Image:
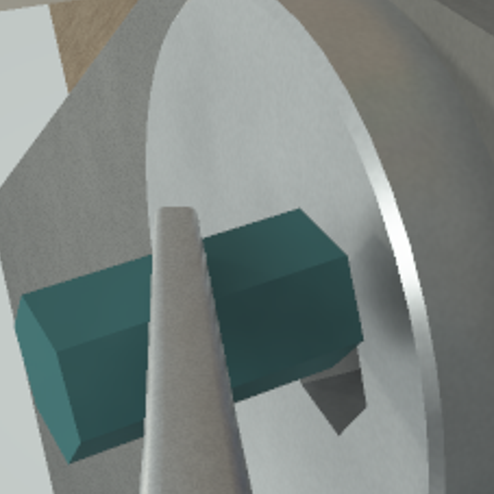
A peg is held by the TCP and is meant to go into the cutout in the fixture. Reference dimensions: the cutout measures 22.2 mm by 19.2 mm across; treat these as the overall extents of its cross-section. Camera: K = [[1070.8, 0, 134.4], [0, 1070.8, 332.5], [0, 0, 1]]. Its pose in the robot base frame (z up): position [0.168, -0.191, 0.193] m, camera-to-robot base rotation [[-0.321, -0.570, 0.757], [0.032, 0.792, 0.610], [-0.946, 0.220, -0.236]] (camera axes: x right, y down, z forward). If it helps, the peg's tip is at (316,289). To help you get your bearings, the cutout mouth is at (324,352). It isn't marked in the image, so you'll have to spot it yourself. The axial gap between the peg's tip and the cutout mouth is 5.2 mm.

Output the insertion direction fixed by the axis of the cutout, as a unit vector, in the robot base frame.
[0.00, 0.00, -1.00]

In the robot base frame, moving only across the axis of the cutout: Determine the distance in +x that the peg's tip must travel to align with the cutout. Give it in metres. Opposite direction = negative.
0.006

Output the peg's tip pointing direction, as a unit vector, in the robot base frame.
[0.10, -0.03, -0.99]

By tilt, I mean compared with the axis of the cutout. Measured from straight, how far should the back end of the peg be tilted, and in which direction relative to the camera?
3°, away from the camera

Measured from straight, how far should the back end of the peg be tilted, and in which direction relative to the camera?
3°, away from the camera

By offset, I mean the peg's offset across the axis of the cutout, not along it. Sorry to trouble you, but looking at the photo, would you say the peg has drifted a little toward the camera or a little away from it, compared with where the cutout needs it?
toward

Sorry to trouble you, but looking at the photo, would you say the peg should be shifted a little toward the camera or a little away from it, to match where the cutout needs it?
away

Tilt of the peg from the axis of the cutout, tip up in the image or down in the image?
Up

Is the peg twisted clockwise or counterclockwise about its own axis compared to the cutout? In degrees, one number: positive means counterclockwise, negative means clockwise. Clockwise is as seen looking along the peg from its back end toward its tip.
-4
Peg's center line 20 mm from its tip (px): (158,343)
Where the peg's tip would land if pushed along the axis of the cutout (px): (357,279)
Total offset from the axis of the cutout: 0.016 m
